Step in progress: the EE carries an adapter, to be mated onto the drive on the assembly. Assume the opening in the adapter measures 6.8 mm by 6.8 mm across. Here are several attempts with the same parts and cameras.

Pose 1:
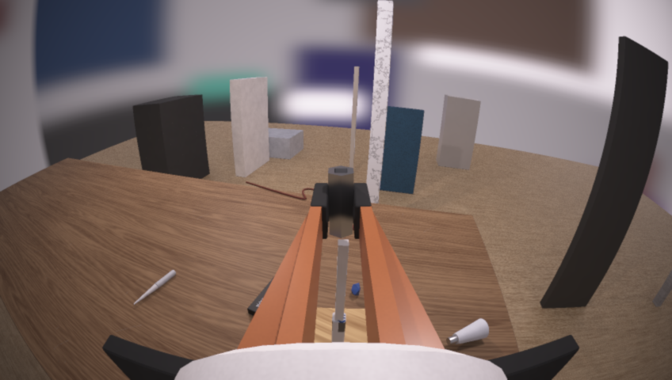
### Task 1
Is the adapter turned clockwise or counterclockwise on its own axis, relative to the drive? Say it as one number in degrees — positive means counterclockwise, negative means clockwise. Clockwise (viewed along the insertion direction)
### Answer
+1
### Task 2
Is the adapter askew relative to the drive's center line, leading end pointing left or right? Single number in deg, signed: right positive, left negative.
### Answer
+2
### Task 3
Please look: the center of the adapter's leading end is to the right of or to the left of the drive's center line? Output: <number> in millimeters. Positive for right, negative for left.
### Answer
-2
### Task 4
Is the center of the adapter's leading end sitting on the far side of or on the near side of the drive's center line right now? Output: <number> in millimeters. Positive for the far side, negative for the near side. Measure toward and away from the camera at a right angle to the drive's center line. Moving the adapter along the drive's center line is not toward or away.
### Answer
+1
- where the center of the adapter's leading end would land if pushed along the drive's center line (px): (340, 241)
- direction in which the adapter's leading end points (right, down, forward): [0.00, 0.92, 0.40]
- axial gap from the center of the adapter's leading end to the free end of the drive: 7 mm

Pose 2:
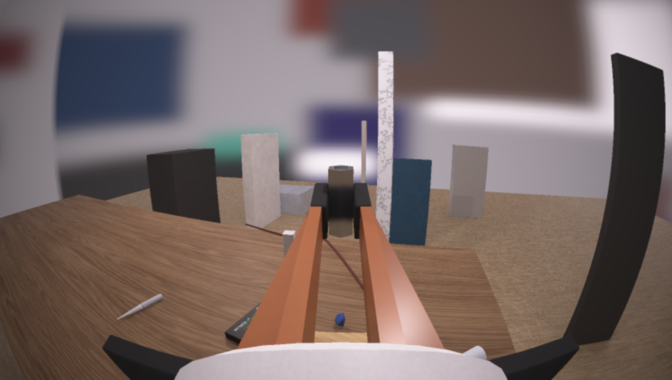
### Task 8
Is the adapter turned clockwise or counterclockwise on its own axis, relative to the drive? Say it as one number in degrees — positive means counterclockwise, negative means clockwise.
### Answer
+2
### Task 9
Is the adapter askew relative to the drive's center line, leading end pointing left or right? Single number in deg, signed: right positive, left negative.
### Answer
+1
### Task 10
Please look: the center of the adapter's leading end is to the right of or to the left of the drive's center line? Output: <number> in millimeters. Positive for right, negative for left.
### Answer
+30
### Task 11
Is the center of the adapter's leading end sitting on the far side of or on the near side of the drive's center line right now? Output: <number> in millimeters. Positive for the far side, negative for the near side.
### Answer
-3
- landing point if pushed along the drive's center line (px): (340, 233)
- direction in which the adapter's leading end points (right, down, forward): [0.00, 0.96, 0.28]
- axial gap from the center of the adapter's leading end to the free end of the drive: 1 mm

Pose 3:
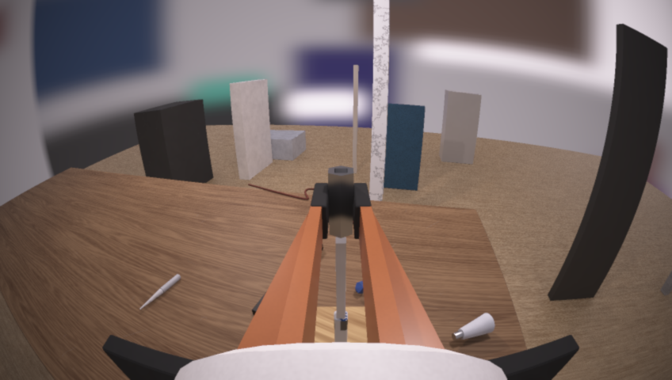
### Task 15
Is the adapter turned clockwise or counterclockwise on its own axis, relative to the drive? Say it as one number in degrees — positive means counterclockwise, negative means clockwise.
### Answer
0
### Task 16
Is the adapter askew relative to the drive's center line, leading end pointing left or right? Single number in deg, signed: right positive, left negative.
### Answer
0
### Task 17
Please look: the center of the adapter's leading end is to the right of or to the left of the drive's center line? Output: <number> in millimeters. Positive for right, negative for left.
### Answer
0
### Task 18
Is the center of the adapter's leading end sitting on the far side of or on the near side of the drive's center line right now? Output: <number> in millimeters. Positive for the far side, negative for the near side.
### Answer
0
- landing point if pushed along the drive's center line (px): (340, 240)
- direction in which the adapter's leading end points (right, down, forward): [0.00, 0.92, 0.40]
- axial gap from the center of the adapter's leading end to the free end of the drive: 6 mm

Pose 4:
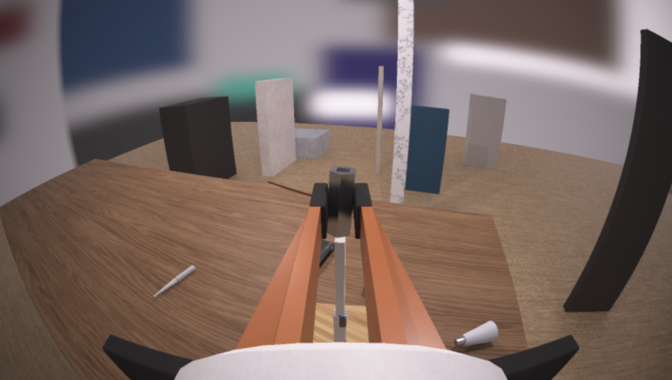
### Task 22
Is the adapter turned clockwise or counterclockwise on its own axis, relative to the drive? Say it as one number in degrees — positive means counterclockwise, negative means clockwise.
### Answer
-3
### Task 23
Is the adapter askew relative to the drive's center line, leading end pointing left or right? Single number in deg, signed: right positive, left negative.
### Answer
-4
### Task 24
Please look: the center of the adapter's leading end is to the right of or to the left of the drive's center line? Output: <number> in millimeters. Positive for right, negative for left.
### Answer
-1
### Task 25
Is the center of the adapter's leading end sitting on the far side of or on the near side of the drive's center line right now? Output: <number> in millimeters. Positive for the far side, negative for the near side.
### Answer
-6
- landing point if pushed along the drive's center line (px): (338, 245)
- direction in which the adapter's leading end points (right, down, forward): [-0.07, 0.93, 0.37]
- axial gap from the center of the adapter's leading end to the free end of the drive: 10 mm
